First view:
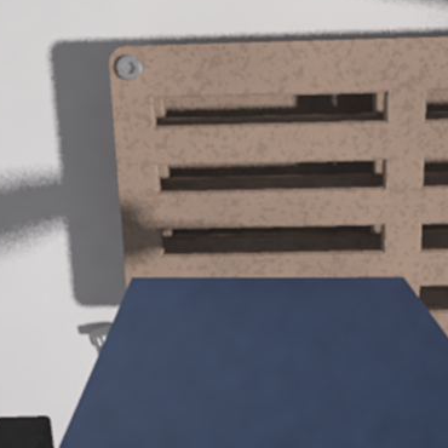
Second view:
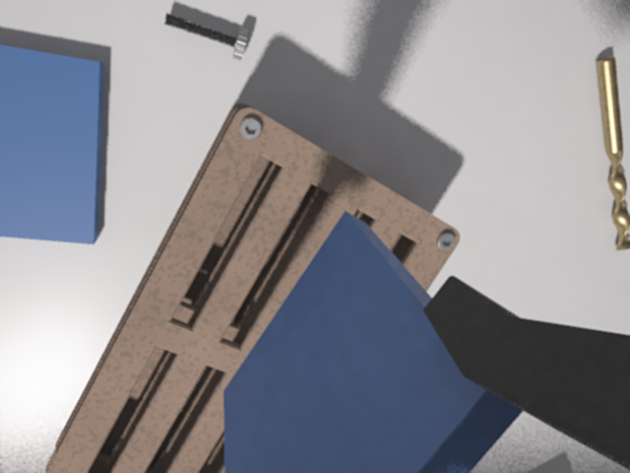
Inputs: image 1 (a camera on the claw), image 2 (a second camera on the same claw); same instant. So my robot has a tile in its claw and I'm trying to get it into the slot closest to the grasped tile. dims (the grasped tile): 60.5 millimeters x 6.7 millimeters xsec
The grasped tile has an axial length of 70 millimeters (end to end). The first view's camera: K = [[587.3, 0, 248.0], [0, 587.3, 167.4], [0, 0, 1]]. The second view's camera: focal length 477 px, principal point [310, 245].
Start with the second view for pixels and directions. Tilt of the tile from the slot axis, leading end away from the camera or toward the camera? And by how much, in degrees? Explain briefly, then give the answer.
If it were straight, the tile would be seen about 28° from end-on
It's seen about 30° from end-on
Its back end leans 30 - 28 = 2° away from the camera, so its leading end points toward the camera
=> 2° toward
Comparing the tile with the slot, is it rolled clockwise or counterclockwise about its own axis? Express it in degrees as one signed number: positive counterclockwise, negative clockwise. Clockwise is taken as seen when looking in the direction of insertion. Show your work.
Across its leading end, its midline runs from [233, 394] to [355, 216]
Matched to the slot, that would run from [237, 396] to [351, 214]
So it's rolled about 2° clockwise
=> -2
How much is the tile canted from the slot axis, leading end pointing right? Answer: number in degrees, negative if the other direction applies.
+2
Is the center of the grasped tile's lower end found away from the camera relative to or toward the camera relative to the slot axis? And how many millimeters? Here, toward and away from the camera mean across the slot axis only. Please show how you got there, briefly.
The second view: leading end at [291, 310], slot at [274, 270]
The first view: leading end at [268, 290], slot at [271, 240]
Let g be the gap along the axis, d the offset away from the second view's camera, and s the offset to the right in the second view
s ≈ 0.5 mm
In the second view it looks 11.6 mm out along the axis: 0.39 g + 0.92 d = 11.6
In the first view it looks 11.1 mm out along the axis: 0.33 g - 0.69 d - 0.64 s = 11.1
Solving: g = 32.3 mm, d = -1.1 mm
=> 1.1 mm toward
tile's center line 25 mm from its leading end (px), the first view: [276, 347]
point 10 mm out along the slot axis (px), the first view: [272, 253]
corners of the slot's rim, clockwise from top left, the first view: [160, 229], [383, 225], [382, 251], [162, 255]
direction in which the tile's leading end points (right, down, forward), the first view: [-0.03, -0.20, 0.98]
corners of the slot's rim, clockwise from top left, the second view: [311, 183], [331, 194], [240, 349], [221, 341]
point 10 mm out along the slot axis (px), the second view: [279, 281]
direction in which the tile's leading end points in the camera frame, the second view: [-0.18, -0.36, 0.91]
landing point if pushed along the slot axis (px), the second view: [275, 266]
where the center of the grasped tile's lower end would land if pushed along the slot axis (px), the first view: [267, 242]
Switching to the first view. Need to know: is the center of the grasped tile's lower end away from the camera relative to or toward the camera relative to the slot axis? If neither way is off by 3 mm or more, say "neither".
neither
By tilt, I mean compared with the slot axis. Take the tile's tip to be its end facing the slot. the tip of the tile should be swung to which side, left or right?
right
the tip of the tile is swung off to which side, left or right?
left
